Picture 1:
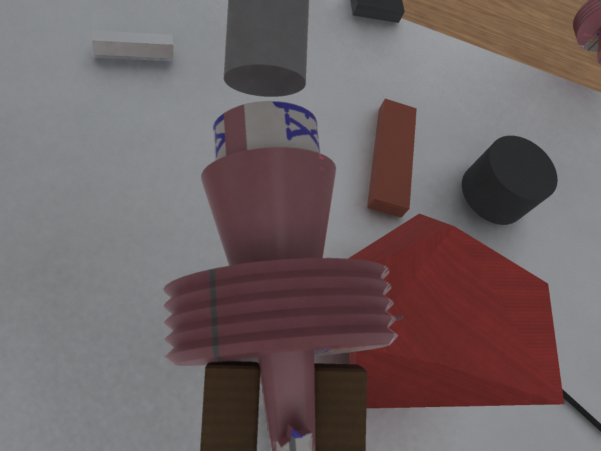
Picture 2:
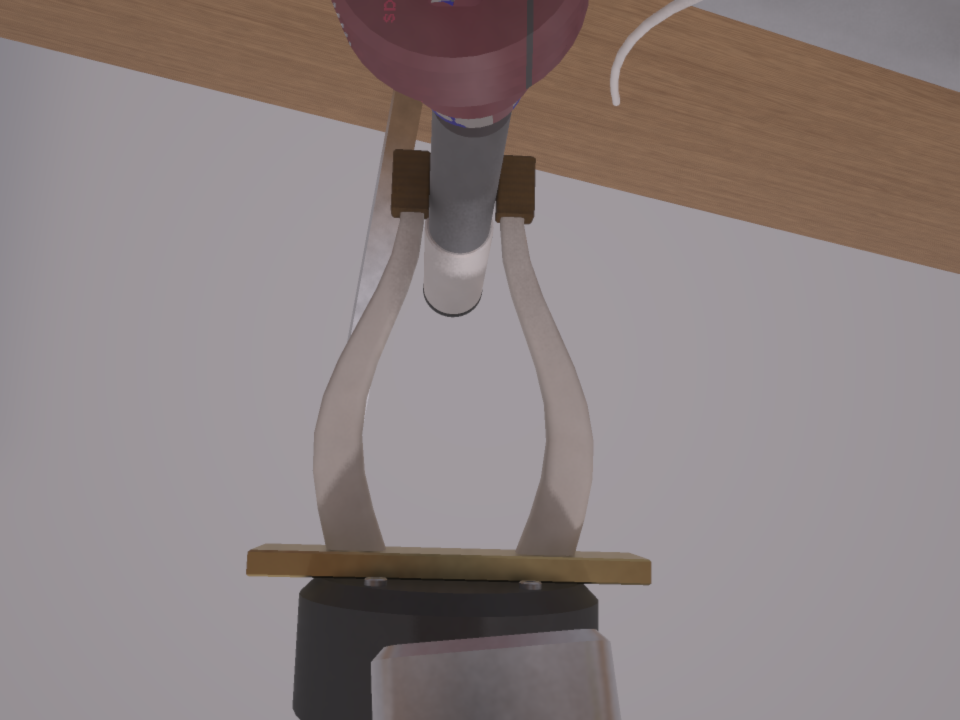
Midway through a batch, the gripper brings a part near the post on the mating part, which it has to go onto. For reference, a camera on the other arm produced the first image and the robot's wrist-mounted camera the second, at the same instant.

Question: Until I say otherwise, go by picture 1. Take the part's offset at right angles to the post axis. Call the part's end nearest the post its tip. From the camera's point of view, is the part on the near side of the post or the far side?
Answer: The near side.
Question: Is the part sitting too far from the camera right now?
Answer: No
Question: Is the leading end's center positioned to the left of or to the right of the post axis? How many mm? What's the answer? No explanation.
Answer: 0.5 mm right
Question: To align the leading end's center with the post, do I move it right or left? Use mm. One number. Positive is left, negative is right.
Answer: +0.5
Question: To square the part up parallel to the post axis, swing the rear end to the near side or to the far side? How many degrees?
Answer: 10 deg to the far side
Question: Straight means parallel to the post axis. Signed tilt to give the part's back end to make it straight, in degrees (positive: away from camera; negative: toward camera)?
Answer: +10°
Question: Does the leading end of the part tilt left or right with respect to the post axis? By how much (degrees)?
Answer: 7 deg left
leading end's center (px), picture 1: (265, 126)
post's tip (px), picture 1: (264, 81)
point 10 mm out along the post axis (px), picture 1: (262, 127)
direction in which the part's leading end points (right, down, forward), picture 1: [-0.09, -0.96, 0.28]
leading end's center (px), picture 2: (473, 78)
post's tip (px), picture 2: (472, 102)
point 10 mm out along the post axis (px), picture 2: (475, 74)
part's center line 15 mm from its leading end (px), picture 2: (468, 41)
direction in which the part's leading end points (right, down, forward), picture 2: [0.05, 0.13, 0.99]
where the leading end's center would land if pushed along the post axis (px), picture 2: (470, 107)
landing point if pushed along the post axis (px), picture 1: (267, 79)
